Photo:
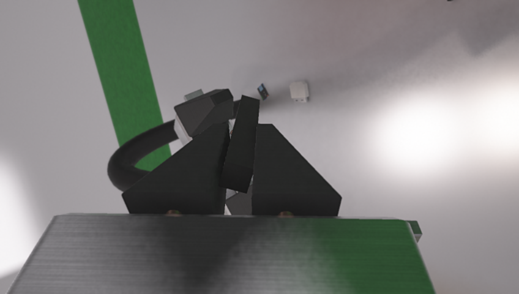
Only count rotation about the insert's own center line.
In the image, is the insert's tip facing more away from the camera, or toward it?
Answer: away
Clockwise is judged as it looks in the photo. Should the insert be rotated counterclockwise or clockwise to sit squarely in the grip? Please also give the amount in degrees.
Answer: 16 deg counterclockwise
